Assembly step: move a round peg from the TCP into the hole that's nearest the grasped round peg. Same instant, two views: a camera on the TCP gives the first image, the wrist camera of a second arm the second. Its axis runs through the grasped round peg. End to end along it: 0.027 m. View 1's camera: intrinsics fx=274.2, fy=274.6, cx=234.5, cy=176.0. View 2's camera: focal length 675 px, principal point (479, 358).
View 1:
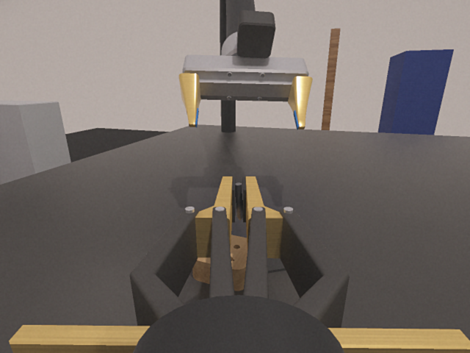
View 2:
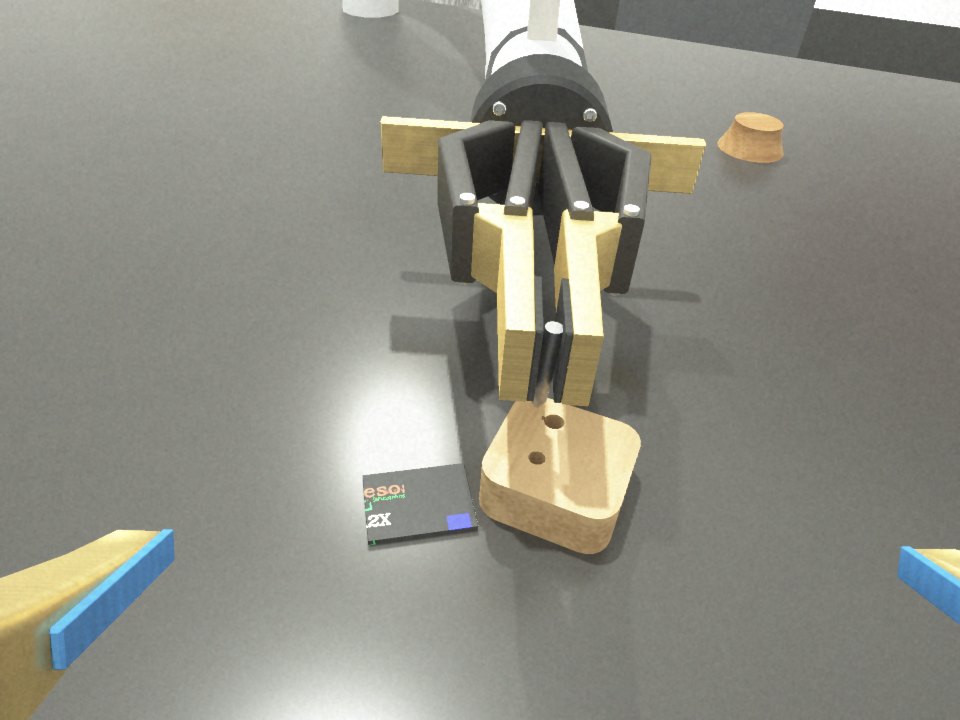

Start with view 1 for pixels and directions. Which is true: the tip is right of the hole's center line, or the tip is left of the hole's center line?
right
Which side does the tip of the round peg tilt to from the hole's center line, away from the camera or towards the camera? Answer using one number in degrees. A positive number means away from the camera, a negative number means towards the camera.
0
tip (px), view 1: (240, 219)
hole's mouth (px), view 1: (236, 246)
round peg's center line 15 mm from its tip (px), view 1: (239, 200)
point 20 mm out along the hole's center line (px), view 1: (236, 222)
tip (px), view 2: (536, 405)
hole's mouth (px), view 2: (537, 457)
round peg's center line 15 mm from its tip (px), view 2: (546, 364)
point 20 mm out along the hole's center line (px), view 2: (544, 409)
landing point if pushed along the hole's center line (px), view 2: (528, 458)
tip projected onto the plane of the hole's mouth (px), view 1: (240, 246)
